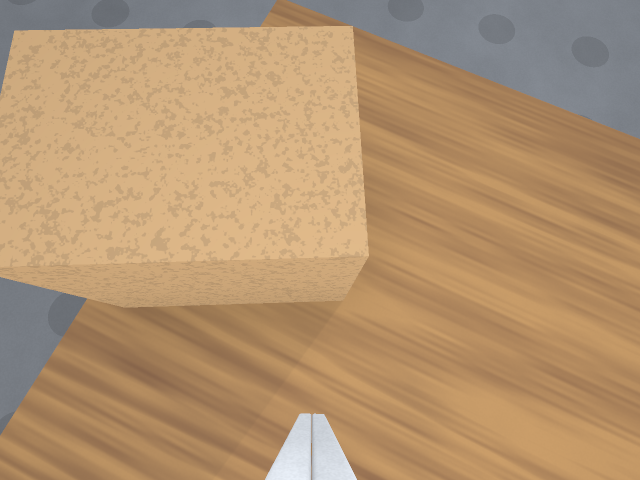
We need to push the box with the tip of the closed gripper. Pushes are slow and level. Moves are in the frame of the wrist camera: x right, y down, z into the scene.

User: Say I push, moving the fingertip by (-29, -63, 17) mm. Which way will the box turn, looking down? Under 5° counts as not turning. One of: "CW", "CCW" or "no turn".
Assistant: no turn

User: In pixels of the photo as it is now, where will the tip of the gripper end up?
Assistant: (235, 236)

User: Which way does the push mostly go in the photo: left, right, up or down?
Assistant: up
